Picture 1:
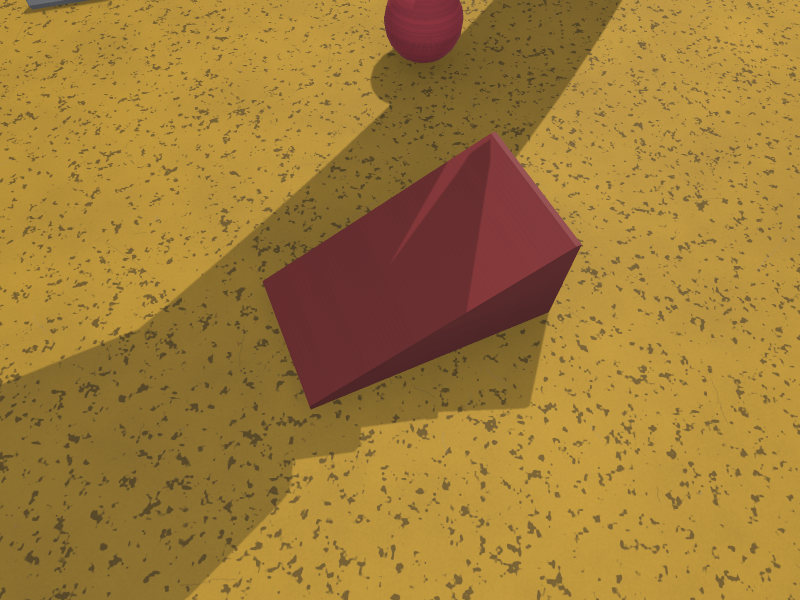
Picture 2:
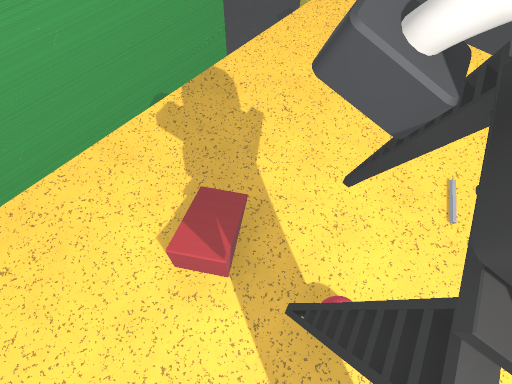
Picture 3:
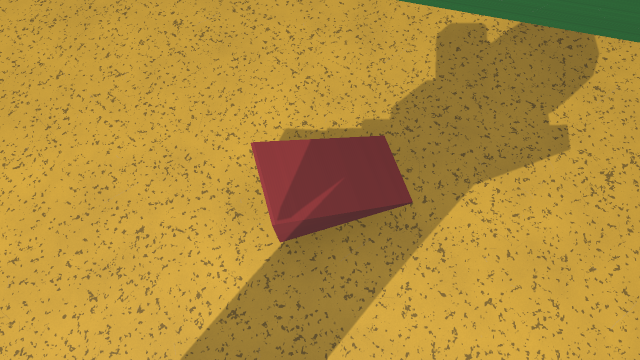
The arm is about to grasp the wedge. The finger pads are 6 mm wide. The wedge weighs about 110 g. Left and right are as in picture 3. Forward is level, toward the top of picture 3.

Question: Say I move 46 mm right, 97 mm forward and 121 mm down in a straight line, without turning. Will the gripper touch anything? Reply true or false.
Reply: true
